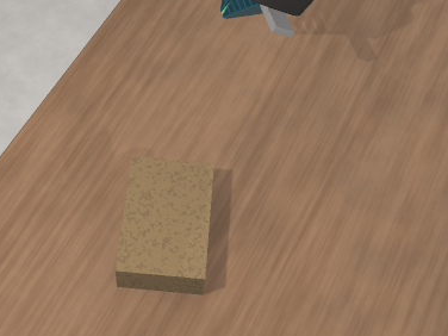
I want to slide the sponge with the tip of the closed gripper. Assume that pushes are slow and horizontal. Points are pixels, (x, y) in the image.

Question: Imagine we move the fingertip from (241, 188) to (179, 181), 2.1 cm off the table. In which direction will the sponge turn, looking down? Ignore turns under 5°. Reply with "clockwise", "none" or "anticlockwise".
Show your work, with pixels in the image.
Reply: In the image, it goes mostly left.
The center of mass is at (166, 223).
The push's line passes above the center of mass.
Pushing left, above the center of mass, turns it counterclockwise.
Answer: anticlockwise
